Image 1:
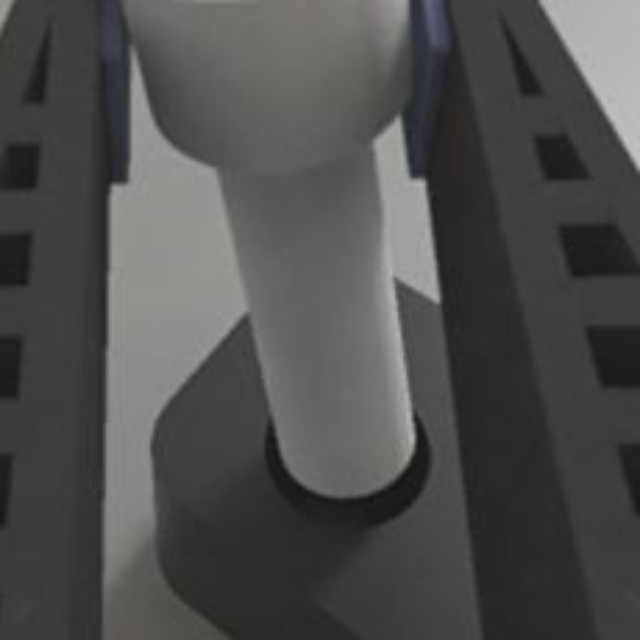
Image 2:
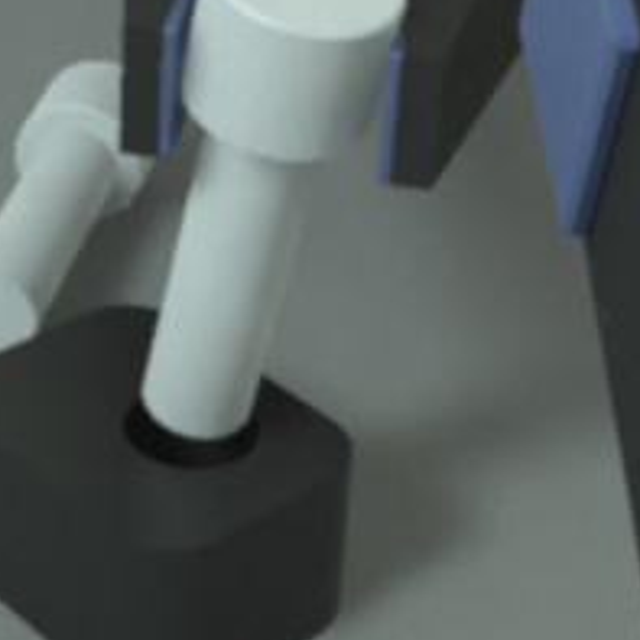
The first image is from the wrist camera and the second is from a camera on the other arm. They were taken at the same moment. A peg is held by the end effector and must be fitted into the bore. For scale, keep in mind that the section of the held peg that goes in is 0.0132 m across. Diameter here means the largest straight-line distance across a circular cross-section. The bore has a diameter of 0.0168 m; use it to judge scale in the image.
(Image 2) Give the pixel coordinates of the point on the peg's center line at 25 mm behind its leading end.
(236, 245)
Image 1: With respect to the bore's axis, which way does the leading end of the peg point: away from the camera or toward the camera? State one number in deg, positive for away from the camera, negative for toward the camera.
-7
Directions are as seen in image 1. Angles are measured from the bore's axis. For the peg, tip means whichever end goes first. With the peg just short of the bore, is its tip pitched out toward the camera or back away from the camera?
Out toward the camera
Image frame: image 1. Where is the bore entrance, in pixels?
(347, 449)
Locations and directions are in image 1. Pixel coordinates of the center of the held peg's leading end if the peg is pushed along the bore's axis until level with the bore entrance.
(344, 458)
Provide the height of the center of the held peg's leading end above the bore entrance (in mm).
3.9 mm
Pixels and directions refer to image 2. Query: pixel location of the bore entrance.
(190, 427)
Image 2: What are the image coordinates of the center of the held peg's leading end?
(196, 397)
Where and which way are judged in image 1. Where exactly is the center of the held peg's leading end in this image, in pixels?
(346, 439)
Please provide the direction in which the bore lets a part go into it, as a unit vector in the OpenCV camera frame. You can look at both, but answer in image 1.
[0.01, 0.67, 0.74]
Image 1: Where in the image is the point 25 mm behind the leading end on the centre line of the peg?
(315, 267)
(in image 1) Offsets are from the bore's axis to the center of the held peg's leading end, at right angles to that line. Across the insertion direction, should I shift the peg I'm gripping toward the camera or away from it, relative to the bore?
I should shift it away from the camera.
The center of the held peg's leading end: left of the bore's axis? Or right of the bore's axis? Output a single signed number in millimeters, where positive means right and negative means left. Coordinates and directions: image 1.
-0.2
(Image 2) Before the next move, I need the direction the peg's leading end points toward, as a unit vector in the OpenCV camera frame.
[-0.15, 0.79, 0.59]
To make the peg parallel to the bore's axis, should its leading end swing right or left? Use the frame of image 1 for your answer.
left
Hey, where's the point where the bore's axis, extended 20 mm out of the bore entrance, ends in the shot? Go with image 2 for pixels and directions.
(198, 287)
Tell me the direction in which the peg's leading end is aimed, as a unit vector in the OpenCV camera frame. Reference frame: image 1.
[0.17, 0.77, 0.62]
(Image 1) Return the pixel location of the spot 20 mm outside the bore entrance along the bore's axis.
(362, 344)
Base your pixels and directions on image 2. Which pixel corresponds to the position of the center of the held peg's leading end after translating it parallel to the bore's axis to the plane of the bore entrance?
(195, 423)
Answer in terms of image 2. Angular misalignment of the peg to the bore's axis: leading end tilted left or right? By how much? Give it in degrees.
left, 8°
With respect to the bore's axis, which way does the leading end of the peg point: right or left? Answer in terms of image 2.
left
